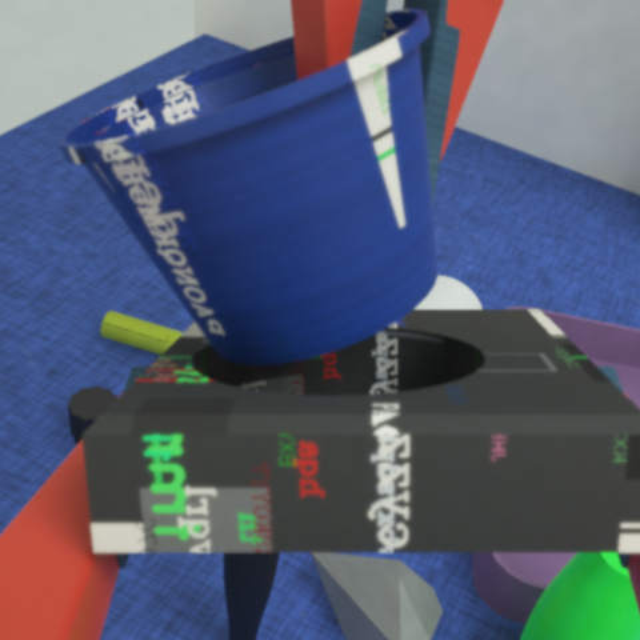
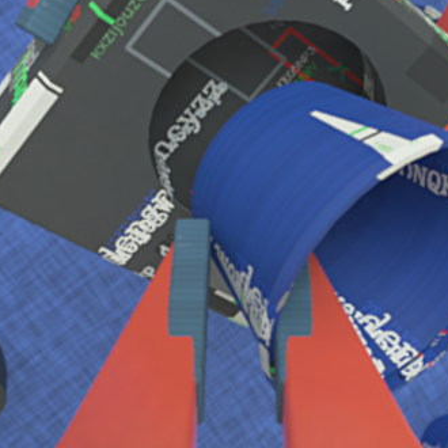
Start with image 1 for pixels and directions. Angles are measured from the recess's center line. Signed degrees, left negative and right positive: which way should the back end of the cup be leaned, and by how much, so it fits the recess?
+18°
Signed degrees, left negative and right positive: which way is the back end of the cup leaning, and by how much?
-18°
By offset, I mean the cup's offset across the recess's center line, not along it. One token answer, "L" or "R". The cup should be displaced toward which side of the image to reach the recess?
R
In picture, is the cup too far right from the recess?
No
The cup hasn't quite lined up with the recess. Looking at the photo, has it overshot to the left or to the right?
It has overshot to the left.
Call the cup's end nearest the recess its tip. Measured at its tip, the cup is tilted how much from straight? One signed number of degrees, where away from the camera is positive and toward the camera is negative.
+13°
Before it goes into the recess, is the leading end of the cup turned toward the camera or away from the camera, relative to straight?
away
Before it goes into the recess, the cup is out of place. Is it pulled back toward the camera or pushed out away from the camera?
Pushed out
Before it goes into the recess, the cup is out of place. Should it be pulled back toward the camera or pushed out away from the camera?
Pulled back
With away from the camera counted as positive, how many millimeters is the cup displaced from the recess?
2.7 mm
